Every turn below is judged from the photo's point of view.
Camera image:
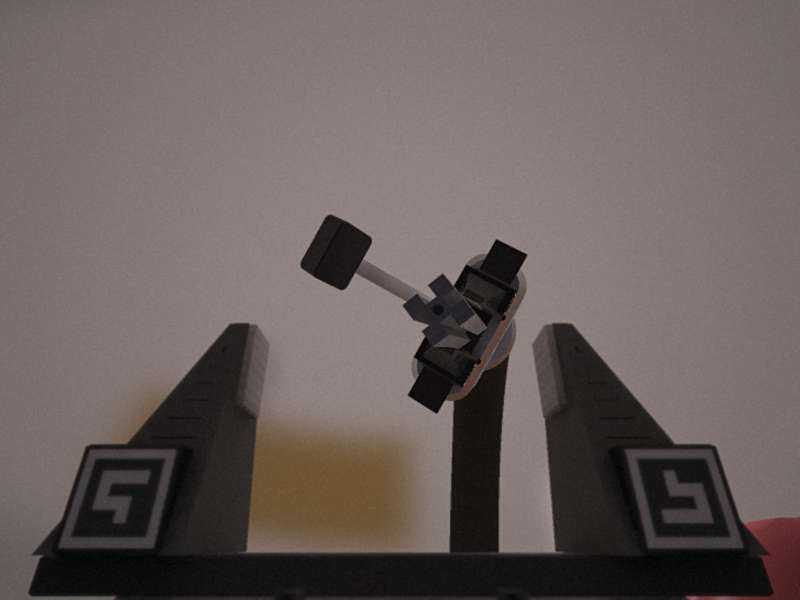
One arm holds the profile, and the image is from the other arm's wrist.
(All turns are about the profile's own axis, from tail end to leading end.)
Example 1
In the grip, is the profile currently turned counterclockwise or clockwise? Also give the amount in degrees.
clockwise, 23°
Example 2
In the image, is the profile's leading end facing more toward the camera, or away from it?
toward
